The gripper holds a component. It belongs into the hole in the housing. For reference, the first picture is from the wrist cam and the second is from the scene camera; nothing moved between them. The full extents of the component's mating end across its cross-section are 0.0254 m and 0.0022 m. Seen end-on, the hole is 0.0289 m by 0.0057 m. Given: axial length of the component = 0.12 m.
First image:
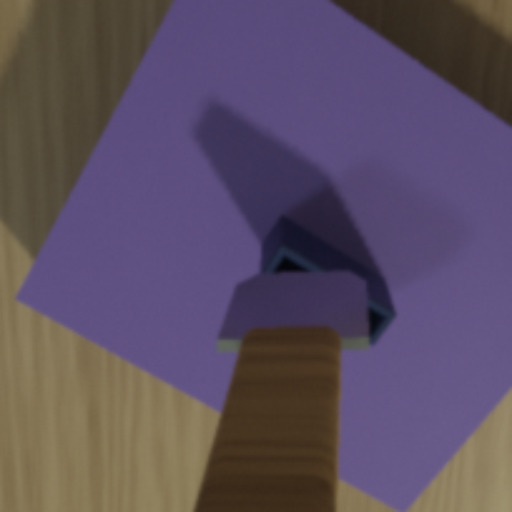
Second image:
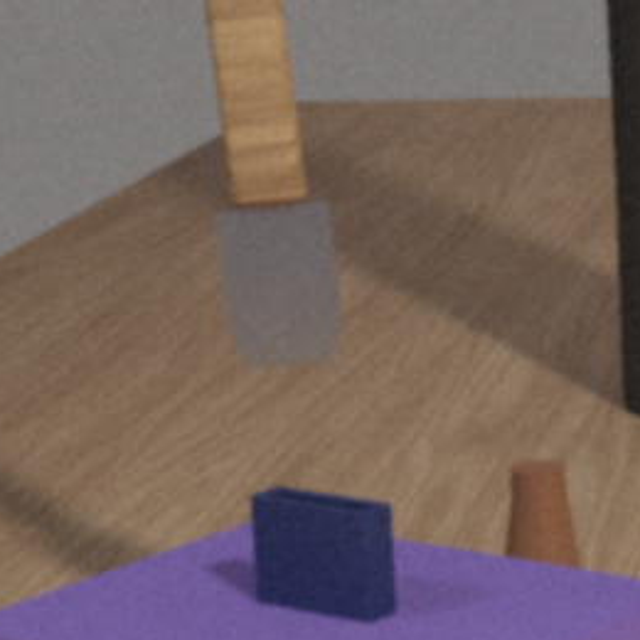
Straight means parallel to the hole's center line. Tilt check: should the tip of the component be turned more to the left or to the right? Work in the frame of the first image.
left
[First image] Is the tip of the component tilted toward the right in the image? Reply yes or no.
yes
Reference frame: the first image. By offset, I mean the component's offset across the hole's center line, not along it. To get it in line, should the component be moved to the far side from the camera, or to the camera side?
To the far side from the camera, 15.7 mm.
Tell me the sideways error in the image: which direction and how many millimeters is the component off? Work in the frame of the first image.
Left, 5.0 mm
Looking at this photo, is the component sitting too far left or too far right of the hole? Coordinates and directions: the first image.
It's sitting too far left.
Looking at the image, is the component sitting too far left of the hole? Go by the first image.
Yes
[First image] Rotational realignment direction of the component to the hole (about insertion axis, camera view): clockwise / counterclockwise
clockwise
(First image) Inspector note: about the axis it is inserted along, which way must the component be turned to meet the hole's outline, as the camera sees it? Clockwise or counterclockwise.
clockwise
